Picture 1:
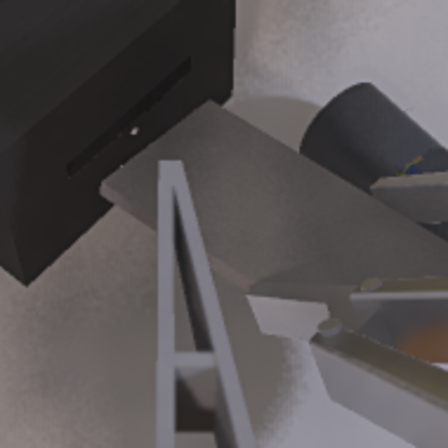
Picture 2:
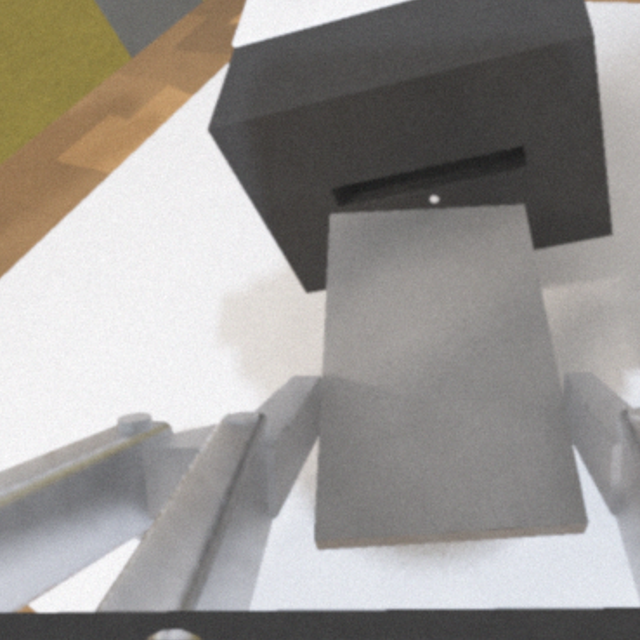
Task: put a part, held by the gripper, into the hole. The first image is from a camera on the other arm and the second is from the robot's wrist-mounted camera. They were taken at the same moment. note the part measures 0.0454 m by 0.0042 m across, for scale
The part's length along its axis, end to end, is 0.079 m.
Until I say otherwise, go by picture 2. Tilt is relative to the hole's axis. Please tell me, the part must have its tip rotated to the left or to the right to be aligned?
To the right.

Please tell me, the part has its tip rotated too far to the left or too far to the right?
Too far to the left.

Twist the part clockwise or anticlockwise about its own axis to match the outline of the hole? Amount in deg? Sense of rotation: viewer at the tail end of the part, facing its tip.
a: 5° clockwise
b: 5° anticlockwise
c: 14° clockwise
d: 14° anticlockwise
d

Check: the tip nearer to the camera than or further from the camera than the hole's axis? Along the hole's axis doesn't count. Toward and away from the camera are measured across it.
Further

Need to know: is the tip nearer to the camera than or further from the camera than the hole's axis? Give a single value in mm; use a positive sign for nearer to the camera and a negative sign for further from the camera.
-4

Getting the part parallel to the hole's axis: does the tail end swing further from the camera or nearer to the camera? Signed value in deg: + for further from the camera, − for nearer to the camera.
0

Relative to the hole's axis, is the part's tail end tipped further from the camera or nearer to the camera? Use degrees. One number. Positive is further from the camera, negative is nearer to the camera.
0
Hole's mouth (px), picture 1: x=132, y=115
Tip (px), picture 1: x=156, y=144
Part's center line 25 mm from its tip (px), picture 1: x=235, y=193
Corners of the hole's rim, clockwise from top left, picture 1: x=67, y=165, x=192, y=54, x=192, y=70, x=70, y=179
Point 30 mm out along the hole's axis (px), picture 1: x=222, y=176
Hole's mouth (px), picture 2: x=427, y=178
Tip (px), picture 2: x=427, y=215
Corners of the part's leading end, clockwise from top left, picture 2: x=330, y=213, x=524, y=203, x=522, y=217, x=332, y=226
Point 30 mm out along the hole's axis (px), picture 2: x=427, y=268
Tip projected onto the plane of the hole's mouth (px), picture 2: x=427, y=190
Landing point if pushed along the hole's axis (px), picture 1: x=130, y=126
